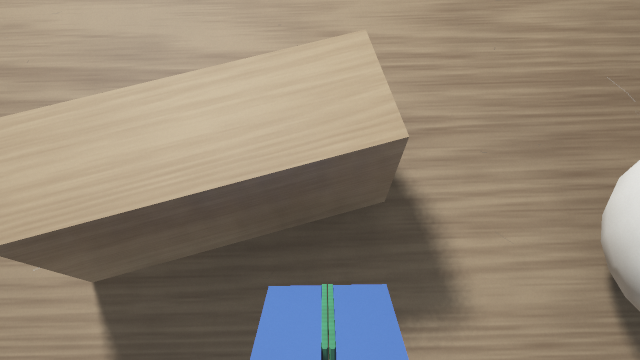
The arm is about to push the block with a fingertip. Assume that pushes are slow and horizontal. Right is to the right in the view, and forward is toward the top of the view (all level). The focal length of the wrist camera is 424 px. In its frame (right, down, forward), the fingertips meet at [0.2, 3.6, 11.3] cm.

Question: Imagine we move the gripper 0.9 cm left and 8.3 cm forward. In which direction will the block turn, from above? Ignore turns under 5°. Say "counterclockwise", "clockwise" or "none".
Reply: counterclockwise
